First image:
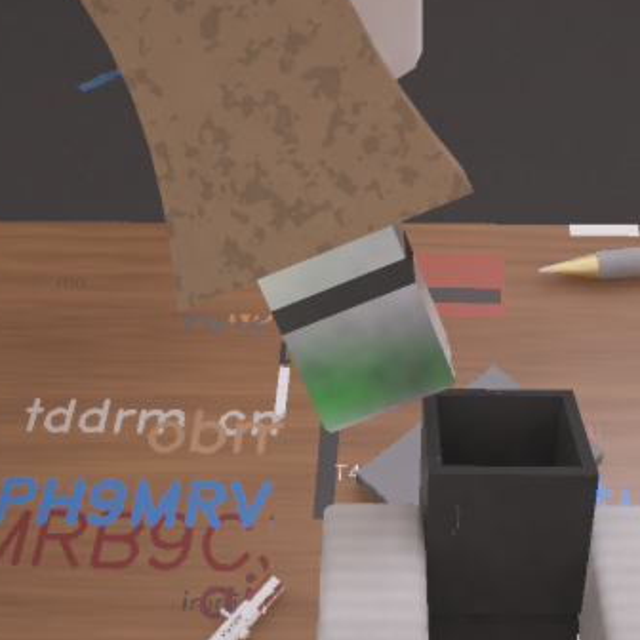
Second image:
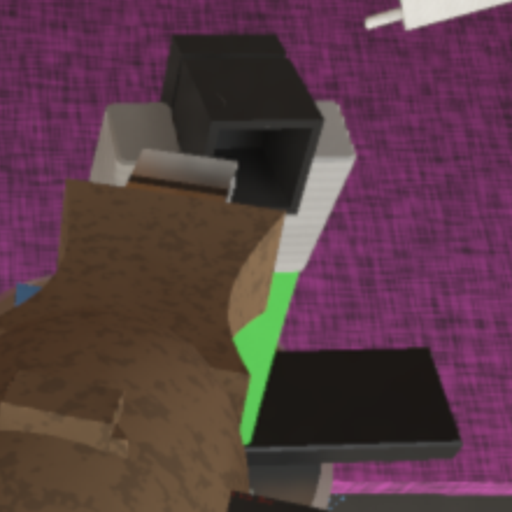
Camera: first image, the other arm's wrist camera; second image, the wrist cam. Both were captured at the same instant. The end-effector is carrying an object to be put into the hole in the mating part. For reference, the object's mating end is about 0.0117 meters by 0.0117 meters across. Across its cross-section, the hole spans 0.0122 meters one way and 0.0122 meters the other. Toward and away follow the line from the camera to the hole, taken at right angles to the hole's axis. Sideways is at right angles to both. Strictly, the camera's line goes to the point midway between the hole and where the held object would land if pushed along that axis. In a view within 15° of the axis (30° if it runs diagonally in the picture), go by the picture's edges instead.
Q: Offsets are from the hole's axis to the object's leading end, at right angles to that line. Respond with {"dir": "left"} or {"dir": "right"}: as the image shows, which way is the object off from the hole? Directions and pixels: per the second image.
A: {"dir": "left"}
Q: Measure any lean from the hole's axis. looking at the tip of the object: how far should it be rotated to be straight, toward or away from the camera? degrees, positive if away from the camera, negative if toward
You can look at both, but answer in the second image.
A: -20°
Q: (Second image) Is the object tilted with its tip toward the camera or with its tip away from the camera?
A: It's tilted 20° with its tip away from the camera.
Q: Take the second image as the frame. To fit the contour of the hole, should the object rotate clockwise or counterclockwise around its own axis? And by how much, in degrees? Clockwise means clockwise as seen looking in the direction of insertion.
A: 2° clockwise
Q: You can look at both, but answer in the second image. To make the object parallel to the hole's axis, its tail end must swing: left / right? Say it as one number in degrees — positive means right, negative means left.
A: 15
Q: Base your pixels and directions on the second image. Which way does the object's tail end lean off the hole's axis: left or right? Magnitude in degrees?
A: 15° left
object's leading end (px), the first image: (392, 387)
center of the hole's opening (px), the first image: (505, 429)
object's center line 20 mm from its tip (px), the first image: (302, 178)
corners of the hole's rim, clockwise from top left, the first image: (435, 395), (561, 396), (582, 467), (442, 465)
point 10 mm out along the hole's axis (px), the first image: (512, 331)
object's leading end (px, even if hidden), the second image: (184, 196)
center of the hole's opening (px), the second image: (255, 169)
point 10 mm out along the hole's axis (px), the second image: (277, 214)
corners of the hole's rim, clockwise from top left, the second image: (219, 129), (312, 128), (290, 207), (201, 209)
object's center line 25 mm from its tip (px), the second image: (151, 282)
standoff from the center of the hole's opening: 4.8 mm
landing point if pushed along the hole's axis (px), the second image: (175, 176)
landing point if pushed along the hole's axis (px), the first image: (391, 432)
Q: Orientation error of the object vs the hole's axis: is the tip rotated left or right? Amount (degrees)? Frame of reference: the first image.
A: 24° right
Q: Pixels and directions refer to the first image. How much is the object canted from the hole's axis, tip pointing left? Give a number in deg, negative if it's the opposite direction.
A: -24
